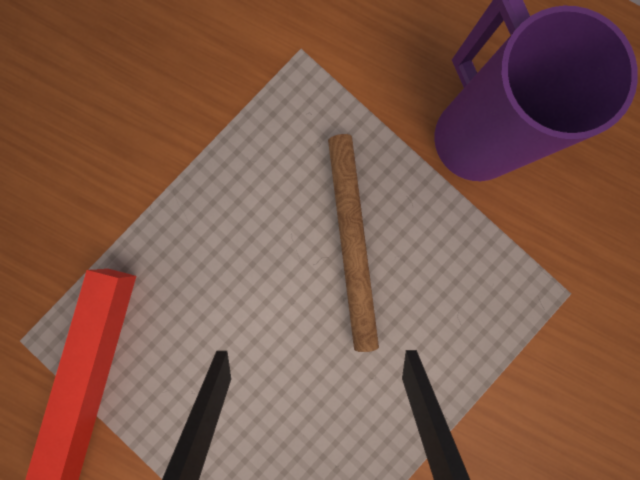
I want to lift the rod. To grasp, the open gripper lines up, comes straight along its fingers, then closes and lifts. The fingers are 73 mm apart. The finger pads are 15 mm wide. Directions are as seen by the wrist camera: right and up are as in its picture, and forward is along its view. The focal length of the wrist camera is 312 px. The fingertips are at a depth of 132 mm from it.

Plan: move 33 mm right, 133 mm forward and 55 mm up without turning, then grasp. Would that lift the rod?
Yes.
